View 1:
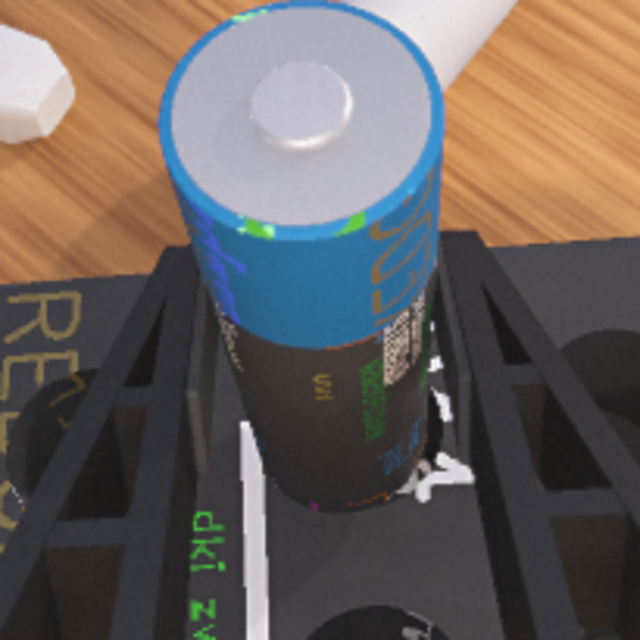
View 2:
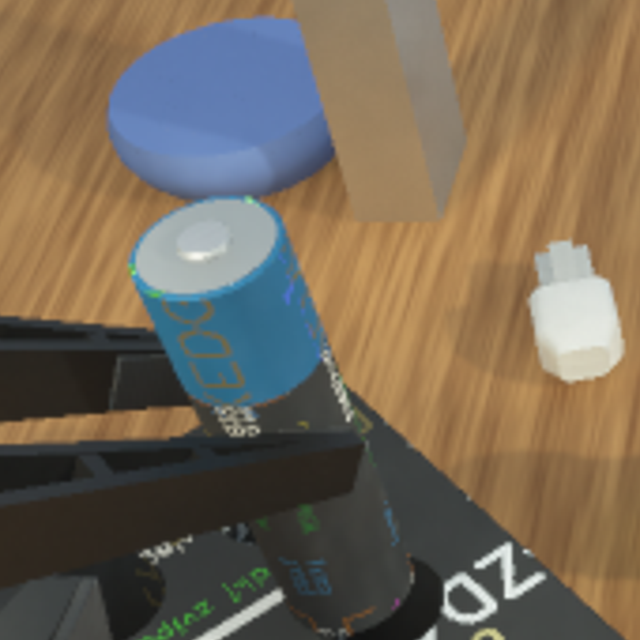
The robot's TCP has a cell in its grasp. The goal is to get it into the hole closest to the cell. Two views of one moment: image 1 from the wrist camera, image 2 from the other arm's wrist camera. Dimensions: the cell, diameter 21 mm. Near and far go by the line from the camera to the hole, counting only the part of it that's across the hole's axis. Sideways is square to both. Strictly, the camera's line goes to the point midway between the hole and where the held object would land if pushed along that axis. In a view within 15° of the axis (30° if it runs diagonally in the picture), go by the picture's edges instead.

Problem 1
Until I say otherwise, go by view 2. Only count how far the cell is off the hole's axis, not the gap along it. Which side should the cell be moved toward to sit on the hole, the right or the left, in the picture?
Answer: right

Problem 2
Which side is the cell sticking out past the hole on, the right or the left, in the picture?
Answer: left

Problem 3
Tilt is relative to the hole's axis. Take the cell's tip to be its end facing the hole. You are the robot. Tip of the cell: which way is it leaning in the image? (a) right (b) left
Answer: a
